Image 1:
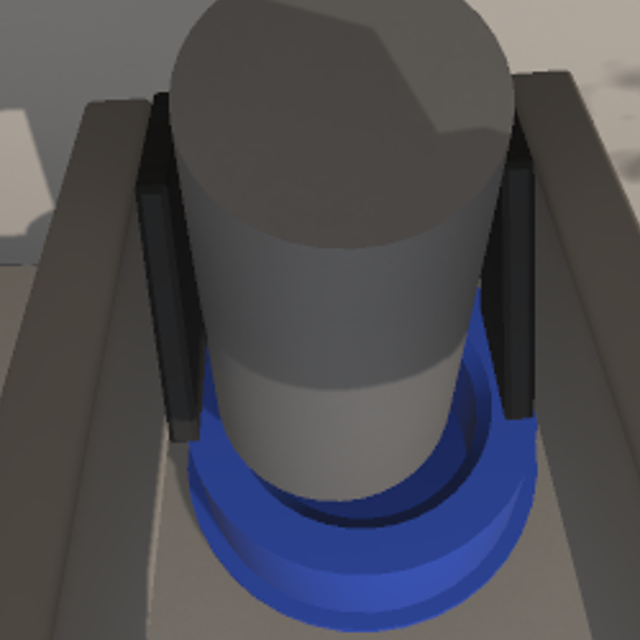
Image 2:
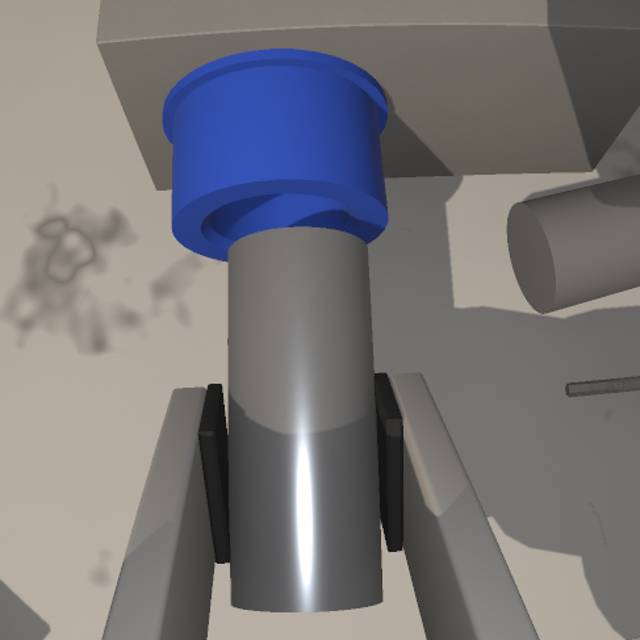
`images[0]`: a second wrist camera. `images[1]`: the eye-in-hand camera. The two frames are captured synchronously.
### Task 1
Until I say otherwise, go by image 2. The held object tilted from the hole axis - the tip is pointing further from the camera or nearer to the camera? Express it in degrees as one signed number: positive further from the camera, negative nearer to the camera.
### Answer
-1
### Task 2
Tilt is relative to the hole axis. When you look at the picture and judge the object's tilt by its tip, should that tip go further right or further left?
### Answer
The tip should go further left.
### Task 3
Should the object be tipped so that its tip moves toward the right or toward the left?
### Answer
Its tip should move toward the left.
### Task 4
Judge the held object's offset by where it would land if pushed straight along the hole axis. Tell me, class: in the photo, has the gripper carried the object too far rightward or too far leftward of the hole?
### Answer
It has carried it too far rightward.
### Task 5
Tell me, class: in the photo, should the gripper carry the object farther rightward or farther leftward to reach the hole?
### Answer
It should carry it farther leftward.
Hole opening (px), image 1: (361, 404)
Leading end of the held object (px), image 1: (334, 391)
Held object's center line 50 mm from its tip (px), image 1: (340, 148)
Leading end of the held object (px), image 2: (298, 252)
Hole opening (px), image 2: (280, 228)
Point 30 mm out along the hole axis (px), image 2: (288, 401)
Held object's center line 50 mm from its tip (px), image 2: (305, 555)
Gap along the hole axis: 4.7 mm
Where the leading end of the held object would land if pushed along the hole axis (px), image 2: (296, 227)
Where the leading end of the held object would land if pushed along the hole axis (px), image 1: (334, 406)
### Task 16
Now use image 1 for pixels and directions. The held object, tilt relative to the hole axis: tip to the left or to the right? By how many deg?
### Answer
Left, 2°
